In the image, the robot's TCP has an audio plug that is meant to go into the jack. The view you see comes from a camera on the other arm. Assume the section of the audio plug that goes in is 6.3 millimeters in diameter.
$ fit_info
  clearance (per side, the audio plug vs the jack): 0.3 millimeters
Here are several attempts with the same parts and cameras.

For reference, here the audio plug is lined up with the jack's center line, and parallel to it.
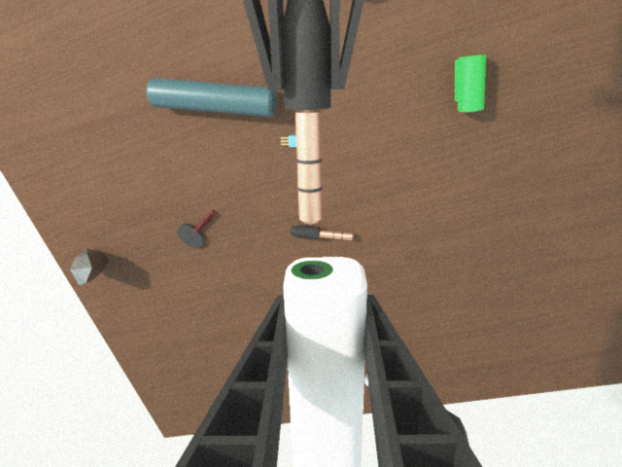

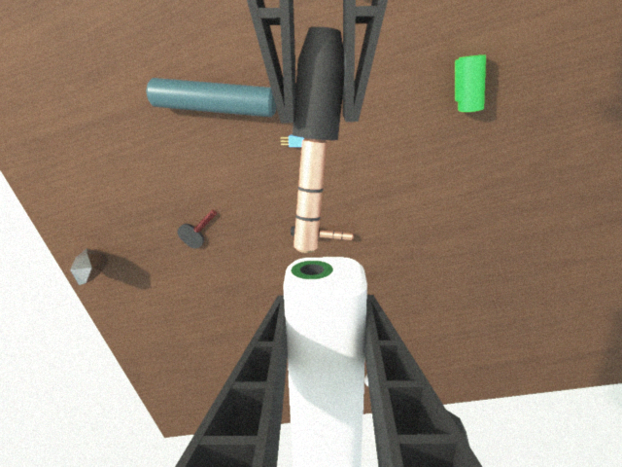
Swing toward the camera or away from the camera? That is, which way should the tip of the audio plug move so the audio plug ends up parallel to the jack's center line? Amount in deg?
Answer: away, 4°
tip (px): (305, 249)
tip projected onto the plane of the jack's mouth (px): (306, 276)
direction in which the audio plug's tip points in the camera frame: [-0.09, 0.95, 0.29]

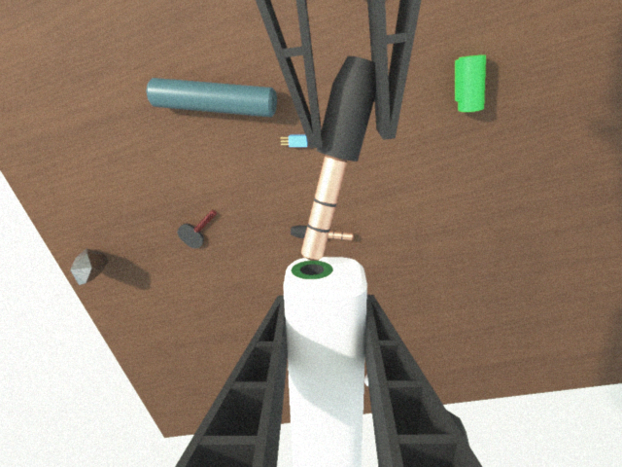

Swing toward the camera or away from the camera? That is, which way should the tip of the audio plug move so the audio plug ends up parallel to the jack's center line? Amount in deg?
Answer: away, 5°
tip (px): (311, 257)
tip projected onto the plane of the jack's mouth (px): (311, 267)
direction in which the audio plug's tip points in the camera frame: [-0.24, 0.93, 0.28]
